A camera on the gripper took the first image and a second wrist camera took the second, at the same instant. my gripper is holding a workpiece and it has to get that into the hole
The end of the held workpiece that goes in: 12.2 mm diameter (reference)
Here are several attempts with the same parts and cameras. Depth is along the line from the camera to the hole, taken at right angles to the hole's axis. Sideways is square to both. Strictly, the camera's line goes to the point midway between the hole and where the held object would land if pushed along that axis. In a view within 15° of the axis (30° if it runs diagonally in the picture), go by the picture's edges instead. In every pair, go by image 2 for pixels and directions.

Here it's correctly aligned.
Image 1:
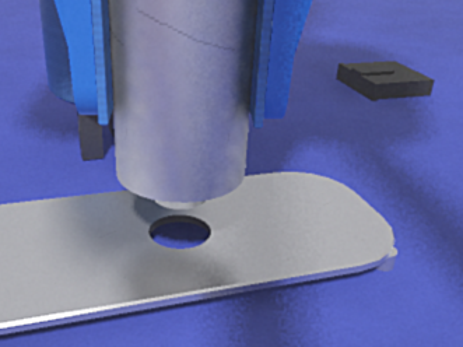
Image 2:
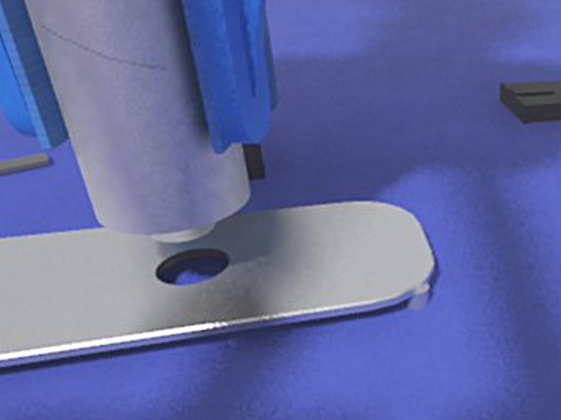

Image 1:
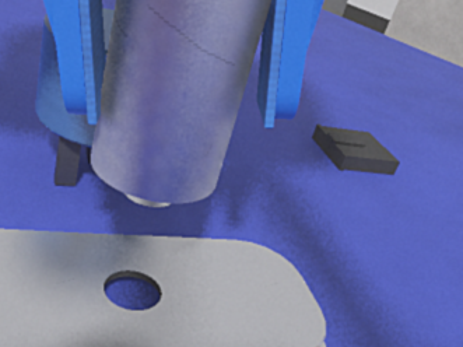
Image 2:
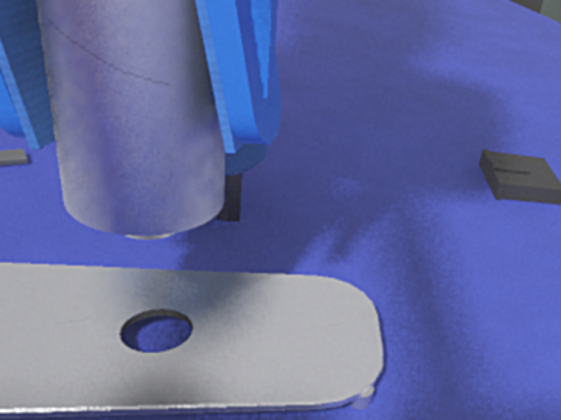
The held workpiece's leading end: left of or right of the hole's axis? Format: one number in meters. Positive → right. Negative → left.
0.000
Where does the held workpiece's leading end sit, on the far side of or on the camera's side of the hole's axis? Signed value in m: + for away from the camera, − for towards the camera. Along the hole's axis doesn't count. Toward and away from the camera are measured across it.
0.002
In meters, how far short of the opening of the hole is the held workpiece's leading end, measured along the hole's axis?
0.026 m

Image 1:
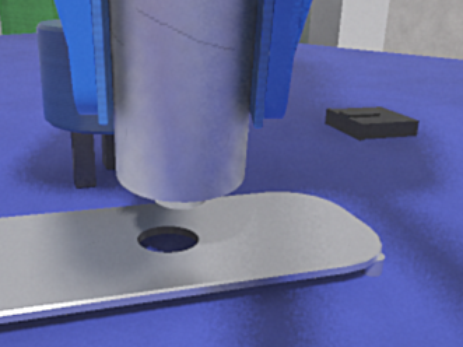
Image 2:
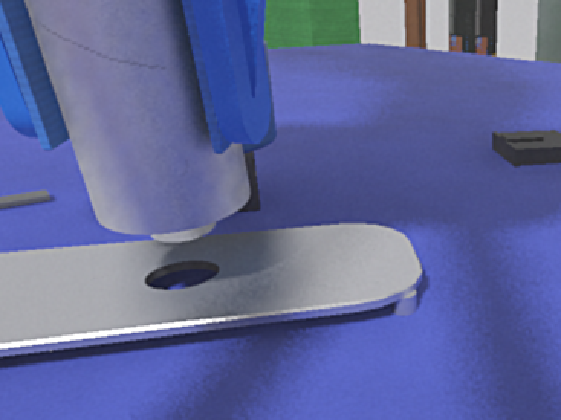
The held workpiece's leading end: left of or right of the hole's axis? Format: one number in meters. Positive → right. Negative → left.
0.002
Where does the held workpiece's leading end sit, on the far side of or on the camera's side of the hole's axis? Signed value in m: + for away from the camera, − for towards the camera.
-0.003
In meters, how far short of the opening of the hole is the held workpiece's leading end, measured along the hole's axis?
0.011 m

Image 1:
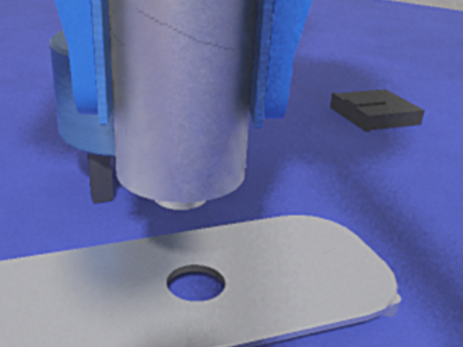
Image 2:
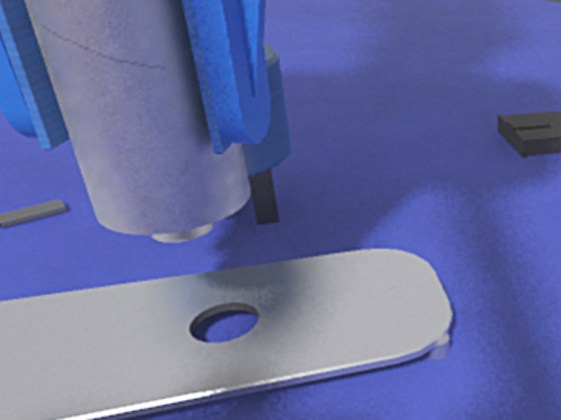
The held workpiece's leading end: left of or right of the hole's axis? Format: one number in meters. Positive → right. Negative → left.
-0.003
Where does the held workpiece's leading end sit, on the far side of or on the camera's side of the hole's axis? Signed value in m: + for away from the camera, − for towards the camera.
0.002
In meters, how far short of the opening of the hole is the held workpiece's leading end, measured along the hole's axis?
0.023 m
